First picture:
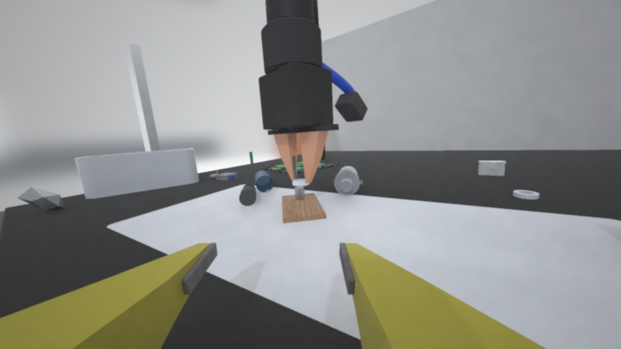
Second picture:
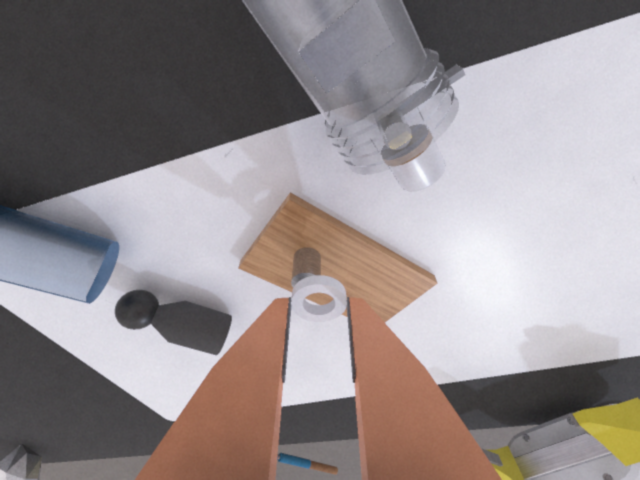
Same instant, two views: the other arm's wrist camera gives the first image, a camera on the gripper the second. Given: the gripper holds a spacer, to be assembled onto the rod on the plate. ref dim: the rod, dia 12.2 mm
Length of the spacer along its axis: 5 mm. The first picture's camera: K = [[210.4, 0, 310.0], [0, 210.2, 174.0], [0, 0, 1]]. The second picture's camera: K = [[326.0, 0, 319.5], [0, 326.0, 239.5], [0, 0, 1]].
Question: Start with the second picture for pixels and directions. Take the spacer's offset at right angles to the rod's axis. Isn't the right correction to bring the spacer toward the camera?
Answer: Yes
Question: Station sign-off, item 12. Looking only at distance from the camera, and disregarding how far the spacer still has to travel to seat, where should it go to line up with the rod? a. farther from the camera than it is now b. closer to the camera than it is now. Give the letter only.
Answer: b
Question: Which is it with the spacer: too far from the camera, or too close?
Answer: Too far from the camera, 1 mm.
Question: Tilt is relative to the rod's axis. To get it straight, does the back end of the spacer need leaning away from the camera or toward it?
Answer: Away from the camera
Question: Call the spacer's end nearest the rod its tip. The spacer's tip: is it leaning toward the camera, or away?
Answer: away
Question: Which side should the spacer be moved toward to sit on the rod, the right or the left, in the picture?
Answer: left
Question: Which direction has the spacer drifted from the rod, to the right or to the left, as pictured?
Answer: It has drifted to the right.
